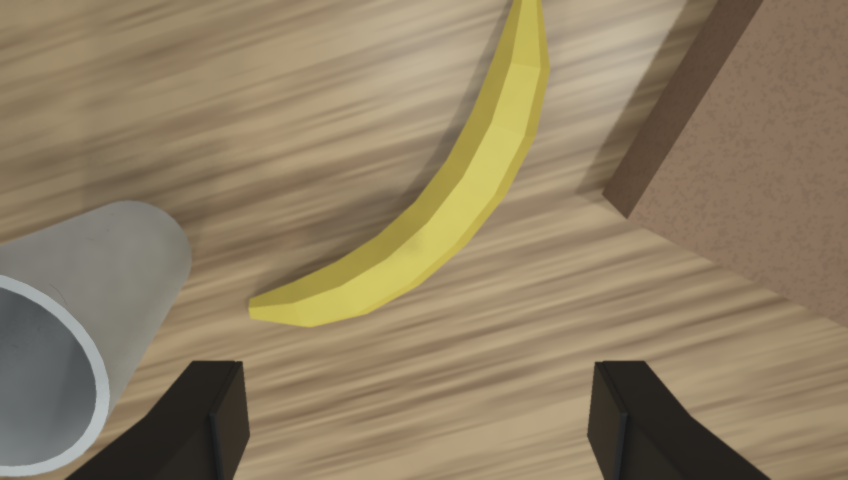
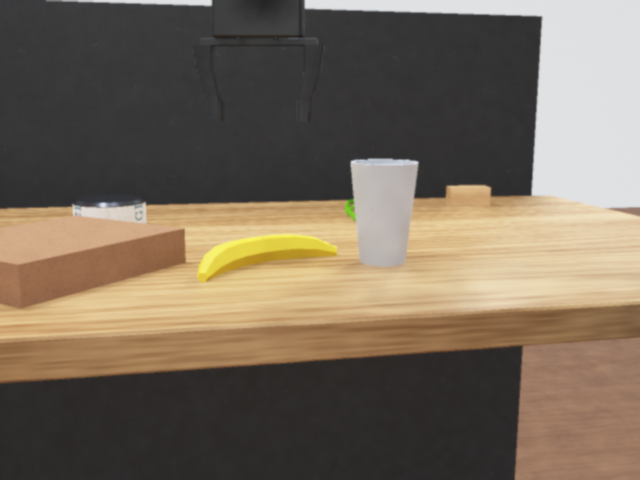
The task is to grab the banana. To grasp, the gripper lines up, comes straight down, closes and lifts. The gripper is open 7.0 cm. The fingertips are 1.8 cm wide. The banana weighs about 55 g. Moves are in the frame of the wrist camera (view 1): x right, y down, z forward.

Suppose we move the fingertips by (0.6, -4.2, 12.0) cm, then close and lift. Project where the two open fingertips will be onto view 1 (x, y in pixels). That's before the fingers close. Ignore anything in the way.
(346, 215) and (526, 216)

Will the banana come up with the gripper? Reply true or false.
true
